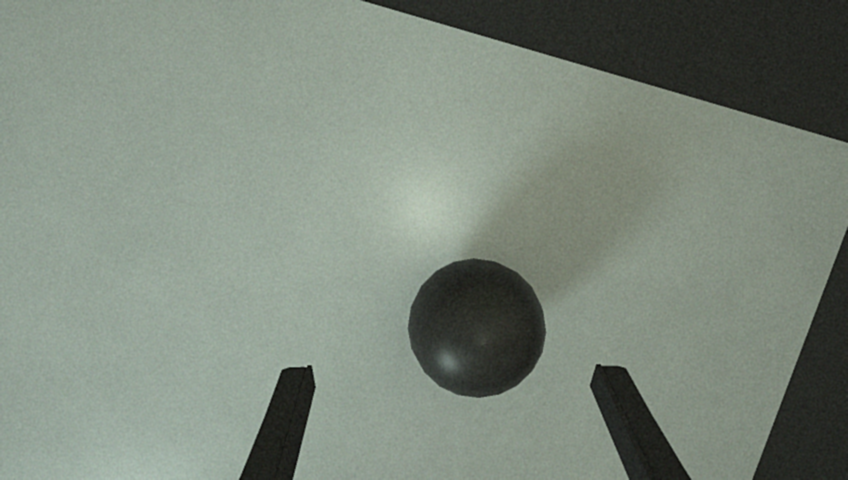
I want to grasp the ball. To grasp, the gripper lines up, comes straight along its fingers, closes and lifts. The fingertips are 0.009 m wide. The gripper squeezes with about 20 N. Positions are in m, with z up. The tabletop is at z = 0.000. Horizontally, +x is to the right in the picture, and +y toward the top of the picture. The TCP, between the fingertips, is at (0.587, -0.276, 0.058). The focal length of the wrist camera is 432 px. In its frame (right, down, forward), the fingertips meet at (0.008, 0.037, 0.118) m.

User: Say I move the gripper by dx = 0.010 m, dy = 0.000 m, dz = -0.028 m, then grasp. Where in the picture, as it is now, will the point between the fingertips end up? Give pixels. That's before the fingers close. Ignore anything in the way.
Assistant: (475, 339)

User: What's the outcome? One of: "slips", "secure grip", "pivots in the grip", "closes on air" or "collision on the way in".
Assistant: secure grip

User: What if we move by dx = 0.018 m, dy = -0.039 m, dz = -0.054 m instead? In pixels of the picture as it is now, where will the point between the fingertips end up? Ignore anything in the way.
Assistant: (486, 410)
